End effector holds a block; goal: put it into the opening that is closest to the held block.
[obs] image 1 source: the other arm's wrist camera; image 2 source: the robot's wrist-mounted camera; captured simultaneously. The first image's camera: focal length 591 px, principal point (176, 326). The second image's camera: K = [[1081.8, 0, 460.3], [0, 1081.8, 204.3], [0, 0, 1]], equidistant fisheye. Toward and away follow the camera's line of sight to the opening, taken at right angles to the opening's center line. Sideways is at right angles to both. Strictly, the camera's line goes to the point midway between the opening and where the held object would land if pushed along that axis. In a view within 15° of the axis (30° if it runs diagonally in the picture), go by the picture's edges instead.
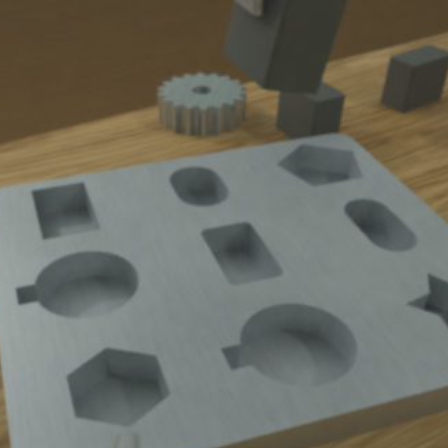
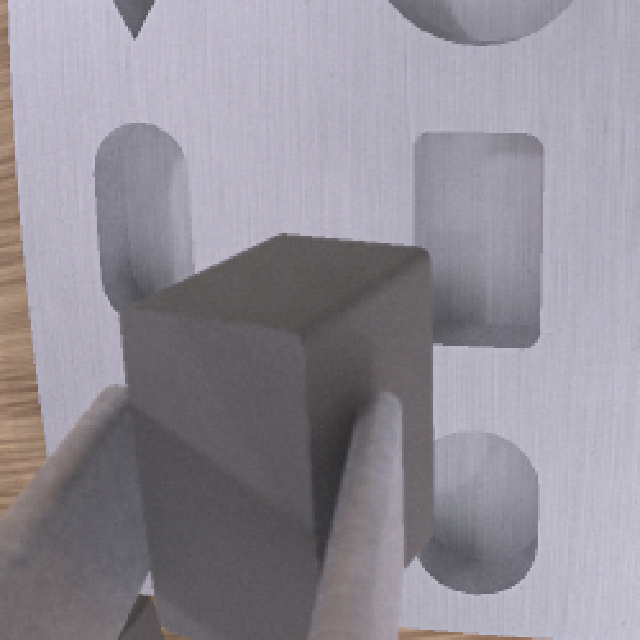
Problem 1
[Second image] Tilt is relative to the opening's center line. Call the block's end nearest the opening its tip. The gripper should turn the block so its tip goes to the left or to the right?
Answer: So the tip goes to the left.

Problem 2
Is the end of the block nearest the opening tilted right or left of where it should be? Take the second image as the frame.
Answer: right

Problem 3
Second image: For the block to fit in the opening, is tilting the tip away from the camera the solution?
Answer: Yes

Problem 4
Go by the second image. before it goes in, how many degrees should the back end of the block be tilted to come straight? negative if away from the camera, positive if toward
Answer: +7°

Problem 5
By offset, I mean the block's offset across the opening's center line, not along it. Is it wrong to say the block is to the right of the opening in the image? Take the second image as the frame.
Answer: Yes

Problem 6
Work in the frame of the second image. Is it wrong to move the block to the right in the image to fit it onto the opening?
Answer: No
